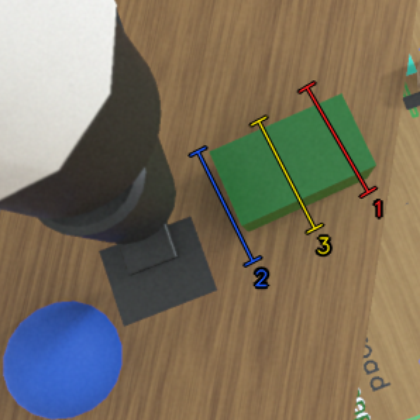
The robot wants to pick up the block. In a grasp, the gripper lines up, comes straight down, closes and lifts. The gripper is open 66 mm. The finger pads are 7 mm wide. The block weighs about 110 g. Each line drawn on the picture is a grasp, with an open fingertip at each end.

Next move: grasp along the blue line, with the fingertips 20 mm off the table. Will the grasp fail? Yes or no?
No
